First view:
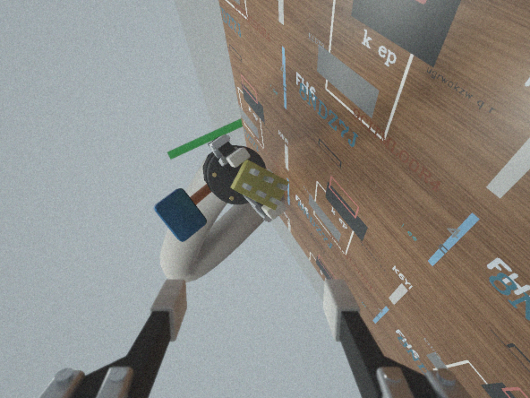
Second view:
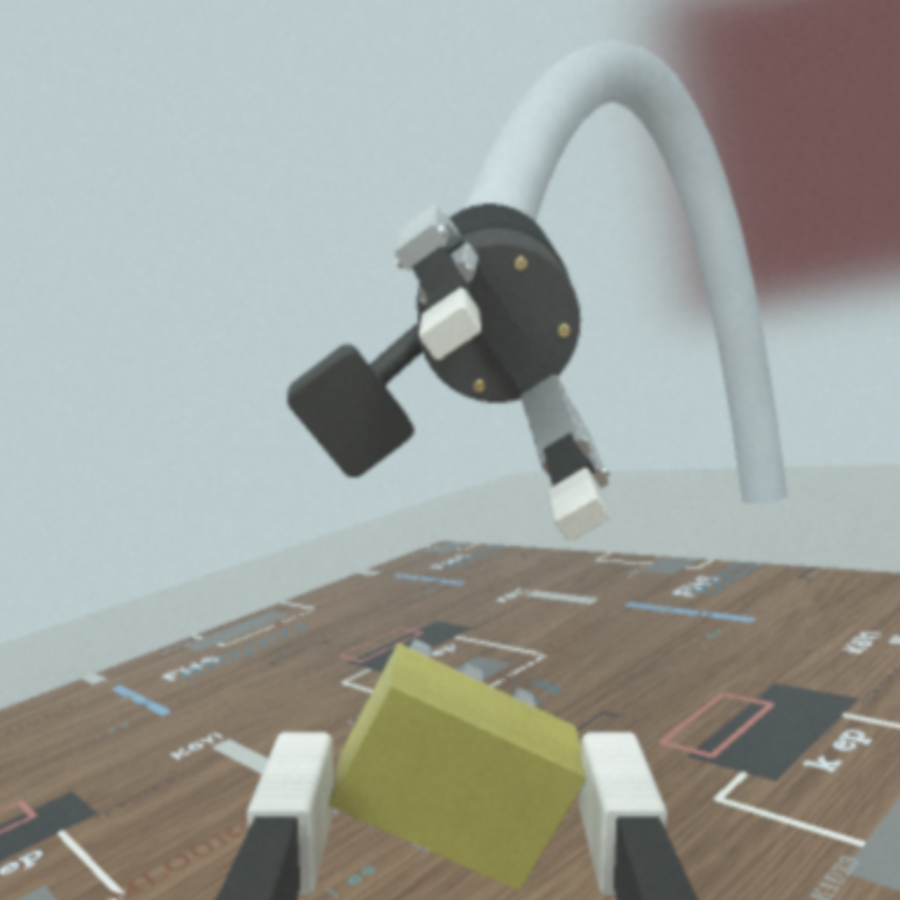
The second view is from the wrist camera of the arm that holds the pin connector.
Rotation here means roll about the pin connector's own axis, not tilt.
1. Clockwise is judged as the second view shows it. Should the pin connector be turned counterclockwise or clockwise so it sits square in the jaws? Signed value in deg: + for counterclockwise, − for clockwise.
27
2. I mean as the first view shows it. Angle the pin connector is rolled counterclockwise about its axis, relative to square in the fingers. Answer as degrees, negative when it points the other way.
27
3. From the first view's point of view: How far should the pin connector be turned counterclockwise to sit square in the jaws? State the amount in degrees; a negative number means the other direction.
-27
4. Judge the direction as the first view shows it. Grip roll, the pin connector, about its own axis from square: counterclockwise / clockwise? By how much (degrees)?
counterclockwise, 27°
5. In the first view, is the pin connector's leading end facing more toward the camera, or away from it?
toward
